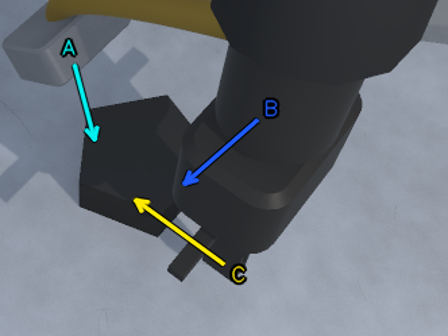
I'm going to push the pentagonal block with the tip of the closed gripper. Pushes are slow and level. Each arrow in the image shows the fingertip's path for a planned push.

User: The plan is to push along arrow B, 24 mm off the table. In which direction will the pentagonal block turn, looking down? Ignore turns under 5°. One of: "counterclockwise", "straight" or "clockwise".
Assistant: clockwise
